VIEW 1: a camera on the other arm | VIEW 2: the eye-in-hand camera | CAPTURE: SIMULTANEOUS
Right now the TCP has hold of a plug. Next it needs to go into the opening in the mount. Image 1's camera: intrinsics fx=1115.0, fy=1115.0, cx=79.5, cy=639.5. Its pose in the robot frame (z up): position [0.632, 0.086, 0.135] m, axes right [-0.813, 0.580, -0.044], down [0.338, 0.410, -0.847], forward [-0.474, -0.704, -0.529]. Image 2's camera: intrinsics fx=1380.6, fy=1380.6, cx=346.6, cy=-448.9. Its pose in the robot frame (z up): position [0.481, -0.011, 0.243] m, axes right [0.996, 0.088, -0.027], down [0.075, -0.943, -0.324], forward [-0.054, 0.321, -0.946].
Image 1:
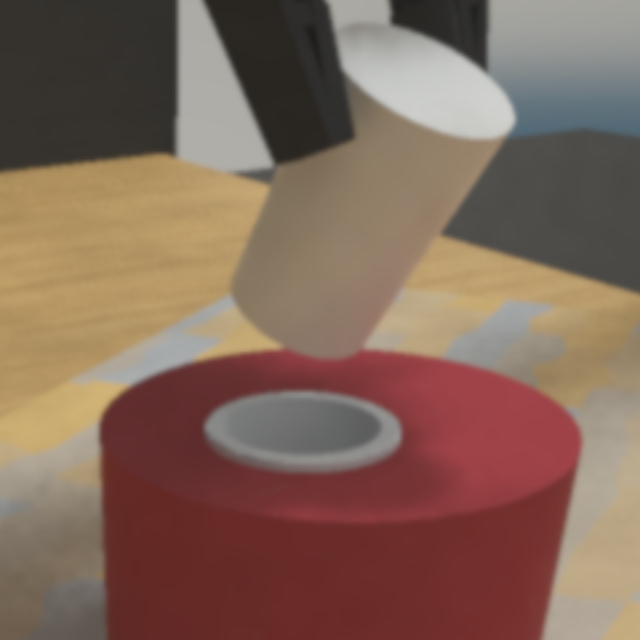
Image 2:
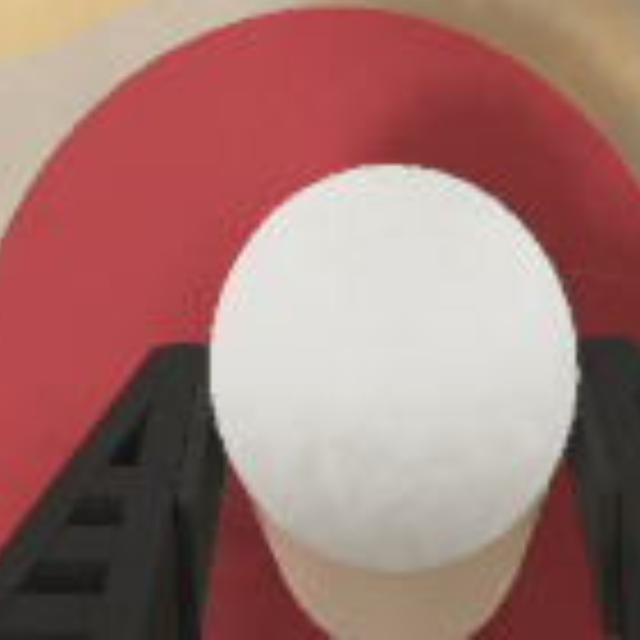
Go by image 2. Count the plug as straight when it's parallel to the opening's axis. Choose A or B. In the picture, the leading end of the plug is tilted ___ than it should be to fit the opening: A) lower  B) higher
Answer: A
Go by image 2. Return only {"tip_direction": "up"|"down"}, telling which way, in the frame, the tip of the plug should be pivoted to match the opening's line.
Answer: {"tip_direction": "up"}
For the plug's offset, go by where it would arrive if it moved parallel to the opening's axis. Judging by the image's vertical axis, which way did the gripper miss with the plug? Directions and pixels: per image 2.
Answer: Down
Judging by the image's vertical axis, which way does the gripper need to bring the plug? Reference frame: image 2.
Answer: Up
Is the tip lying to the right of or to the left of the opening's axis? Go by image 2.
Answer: left
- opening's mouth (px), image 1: (301, 424)
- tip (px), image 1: (299, 307)
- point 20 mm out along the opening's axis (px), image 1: (308, 316)
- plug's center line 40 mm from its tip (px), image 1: (414, 95)
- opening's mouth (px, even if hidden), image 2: (412, 400)
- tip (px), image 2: (397, 493)
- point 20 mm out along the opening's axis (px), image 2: (416, 450)
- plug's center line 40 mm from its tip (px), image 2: (393, 359)
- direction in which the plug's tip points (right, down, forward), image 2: [0.03, 0.74, 0.67]
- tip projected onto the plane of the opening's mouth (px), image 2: (396, 437)
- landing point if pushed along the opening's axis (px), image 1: (293, 416)
